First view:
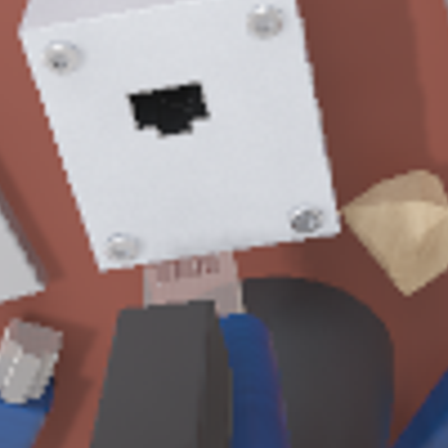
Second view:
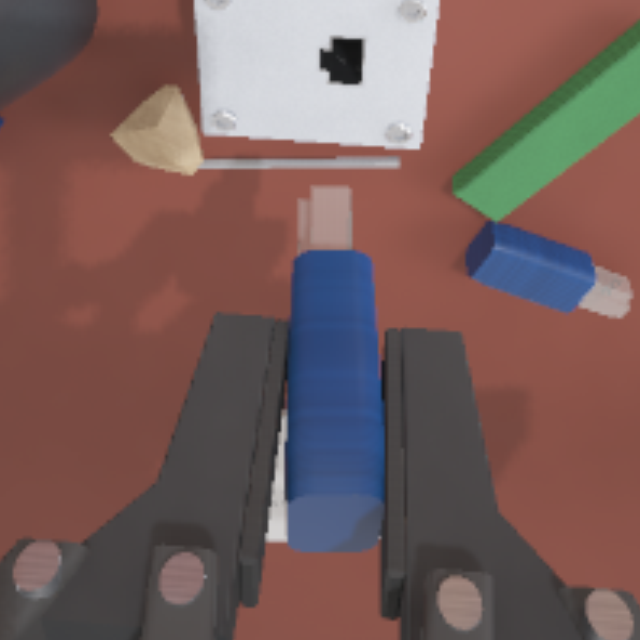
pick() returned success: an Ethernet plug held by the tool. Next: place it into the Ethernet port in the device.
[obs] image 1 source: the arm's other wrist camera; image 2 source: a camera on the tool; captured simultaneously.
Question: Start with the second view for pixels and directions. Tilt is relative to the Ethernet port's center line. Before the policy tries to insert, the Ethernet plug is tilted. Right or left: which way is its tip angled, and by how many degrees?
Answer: Left, 4.7 degrees

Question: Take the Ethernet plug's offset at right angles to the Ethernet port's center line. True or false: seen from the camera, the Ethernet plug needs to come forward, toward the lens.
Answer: True

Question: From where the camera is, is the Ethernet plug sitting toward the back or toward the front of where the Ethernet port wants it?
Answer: back

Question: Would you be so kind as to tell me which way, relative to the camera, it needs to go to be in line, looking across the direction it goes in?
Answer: Toward the camera

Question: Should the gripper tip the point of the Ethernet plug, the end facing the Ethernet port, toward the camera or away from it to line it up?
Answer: Away from it

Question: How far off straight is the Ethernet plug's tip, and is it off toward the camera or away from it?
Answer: 3.7°, toward the camera

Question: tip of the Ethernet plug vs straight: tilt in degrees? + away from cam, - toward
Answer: -3.7°
